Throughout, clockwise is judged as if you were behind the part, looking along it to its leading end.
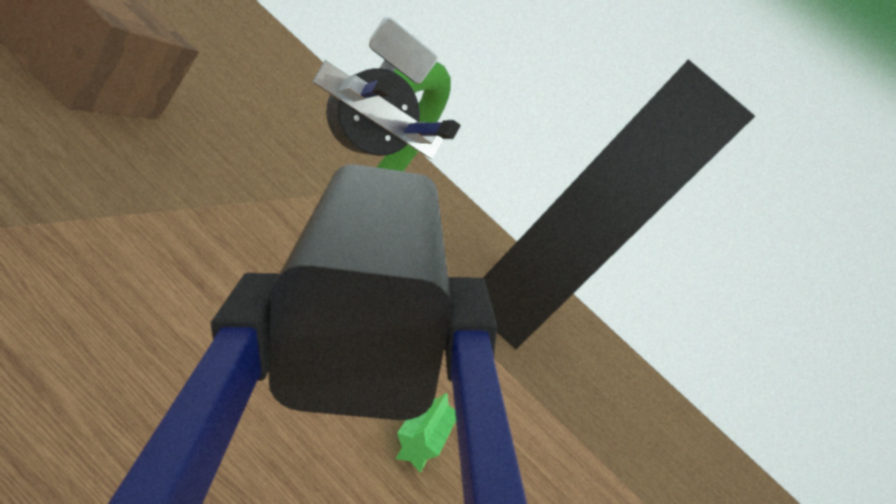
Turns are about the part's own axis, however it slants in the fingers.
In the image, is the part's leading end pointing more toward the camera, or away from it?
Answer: away
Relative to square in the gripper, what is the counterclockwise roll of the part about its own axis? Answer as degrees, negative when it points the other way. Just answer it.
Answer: -6.6
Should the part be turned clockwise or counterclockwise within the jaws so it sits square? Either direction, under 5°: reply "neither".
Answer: counterclockwise
